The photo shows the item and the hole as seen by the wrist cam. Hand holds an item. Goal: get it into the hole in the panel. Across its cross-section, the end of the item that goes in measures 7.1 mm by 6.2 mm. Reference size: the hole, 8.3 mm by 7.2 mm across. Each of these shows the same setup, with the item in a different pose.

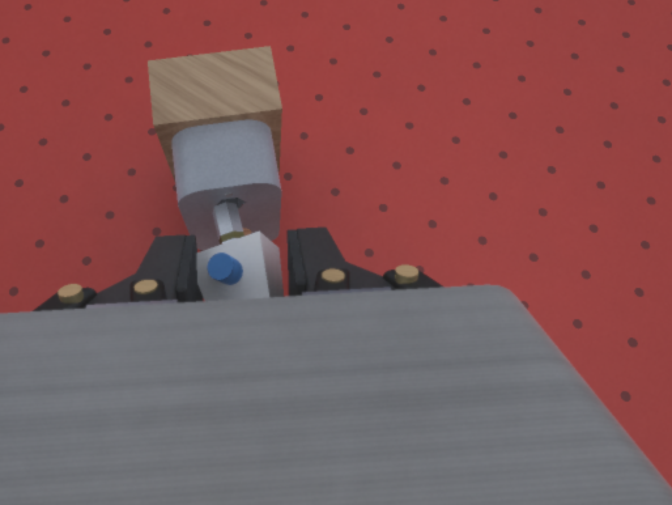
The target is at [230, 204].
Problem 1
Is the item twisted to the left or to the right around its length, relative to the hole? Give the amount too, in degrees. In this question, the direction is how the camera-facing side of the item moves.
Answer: left, 17.6°
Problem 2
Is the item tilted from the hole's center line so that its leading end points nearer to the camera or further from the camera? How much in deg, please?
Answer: nearer, 0.5°

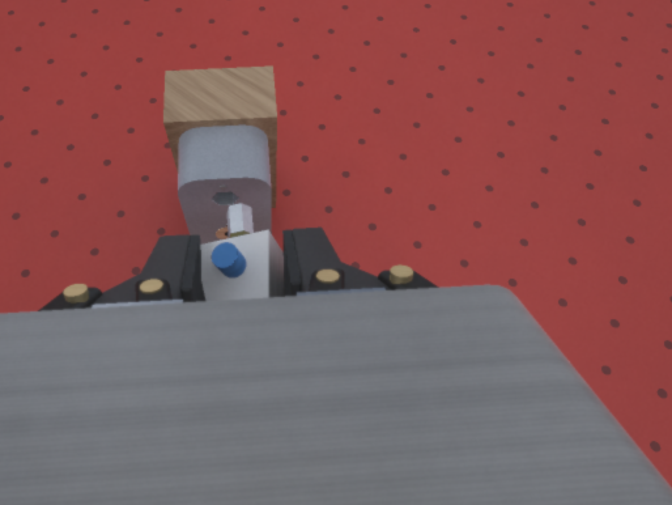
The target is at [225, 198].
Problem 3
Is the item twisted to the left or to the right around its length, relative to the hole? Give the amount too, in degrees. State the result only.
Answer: left, 15.9°
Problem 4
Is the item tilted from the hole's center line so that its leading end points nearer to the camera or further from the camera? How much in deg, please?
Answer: further, 0.3°

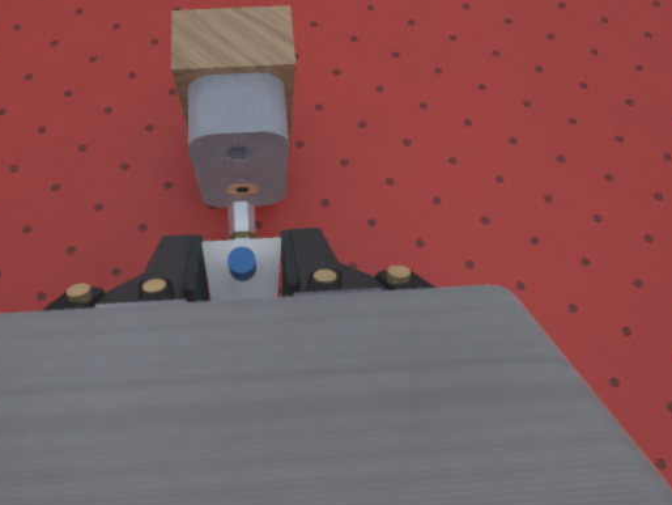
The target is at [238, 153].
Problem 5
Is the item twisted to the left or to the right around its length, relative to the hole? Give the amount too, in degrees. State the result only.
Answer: 0.0°
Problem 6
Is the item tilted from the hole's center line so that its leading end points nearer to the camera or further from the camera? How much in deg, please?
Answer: 0.0°

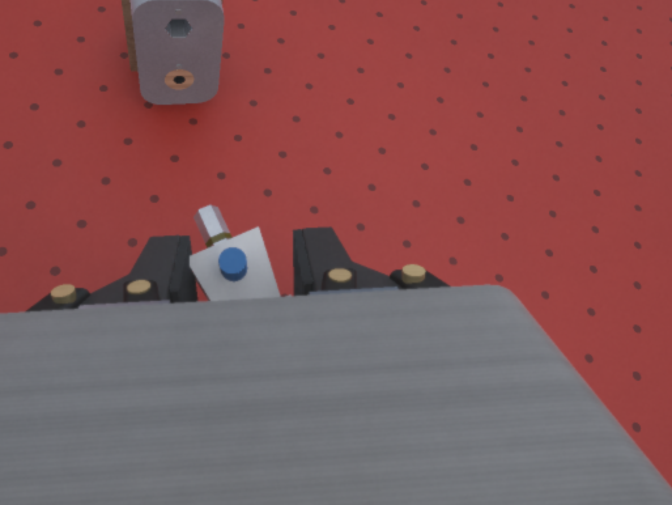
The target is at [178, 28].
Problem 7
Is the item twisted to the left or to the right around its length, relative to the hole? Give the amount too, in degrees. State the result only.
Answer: left, 8.9°
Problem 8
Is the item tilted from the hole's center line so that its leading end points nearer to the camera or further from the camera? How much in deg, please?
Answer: nearer, 2.8°
